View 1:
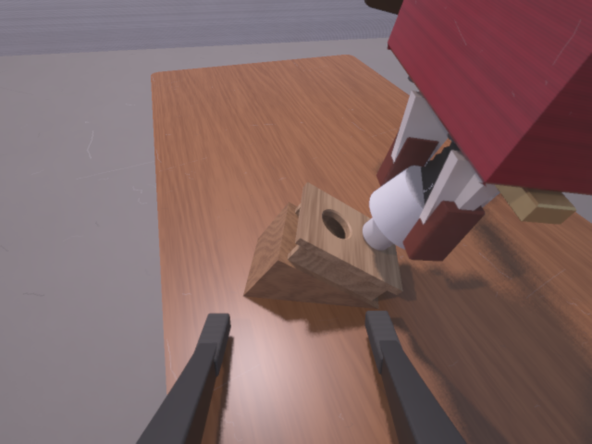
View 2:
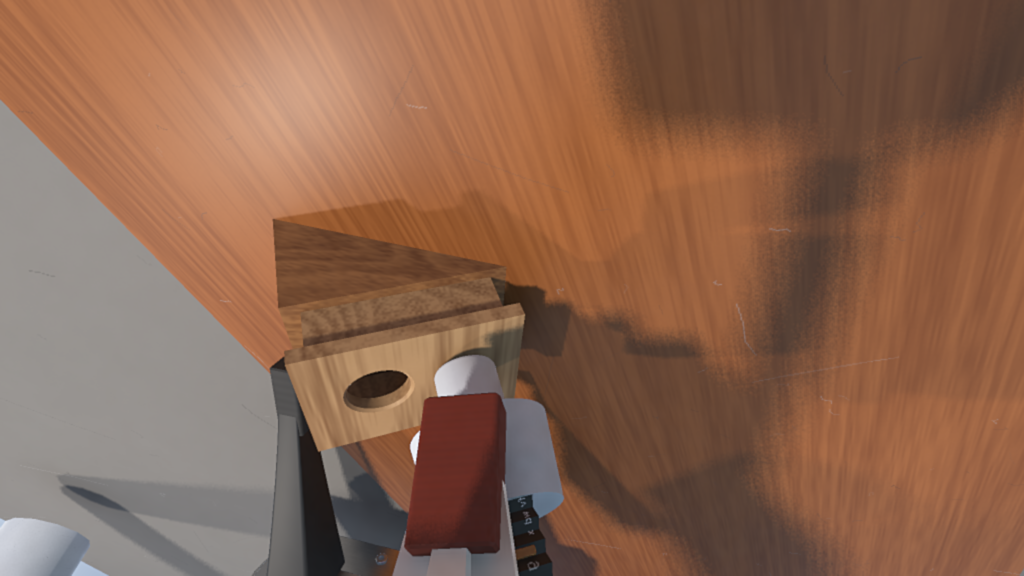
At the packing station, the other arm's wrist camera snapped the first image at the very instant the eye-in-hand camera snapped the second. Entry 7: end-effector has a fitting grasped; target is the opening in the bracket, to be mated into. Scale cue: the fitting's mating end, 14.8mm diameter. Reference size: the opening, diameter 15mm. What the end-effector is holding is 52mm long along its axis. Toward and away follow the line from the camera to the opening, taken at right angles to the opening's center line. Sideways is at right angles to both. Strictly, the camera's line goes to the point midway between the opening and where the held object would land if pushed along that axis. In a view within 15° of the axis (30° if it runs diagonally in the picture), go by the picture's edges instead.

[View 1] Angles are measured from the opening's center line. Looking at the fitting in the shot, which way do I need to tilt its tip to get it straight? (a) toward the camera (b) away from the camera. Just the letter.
a
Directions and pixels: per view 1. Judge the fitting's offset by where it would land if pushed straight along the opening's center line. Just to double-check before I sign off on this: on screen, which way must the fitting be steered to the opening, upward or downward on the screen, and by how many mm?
Upward, 15.4 mm
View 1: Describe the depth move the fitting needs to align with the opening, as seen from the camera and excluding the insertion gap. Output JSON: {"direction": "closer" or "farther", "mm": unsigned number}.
{"direction": "closer", "mm": 13.2}
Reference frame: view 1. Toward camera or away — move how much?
13.2 mm toward the camera.
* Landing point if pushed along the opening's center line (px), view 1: (372, 238)
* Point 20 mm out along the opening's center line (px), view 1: (367, 194)
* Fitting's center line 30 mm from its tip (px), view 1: (423, 199)
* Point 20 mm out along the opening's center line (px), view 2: (394, 469)
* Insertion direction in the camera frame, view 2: [-0.33, -0.69, 0.65]
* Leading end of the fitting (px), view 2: (464, 370)
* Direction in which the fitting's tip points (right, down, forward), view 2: [-0.28, -0.78, 0.56]
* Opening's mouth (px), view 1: (337, 223)
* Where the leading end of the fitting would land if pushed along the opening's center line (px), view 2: (462, 365)
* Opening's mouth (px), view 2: (379, 392)
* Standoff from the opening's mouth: 1.7 mm
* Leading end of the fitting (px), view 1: (374, 236)
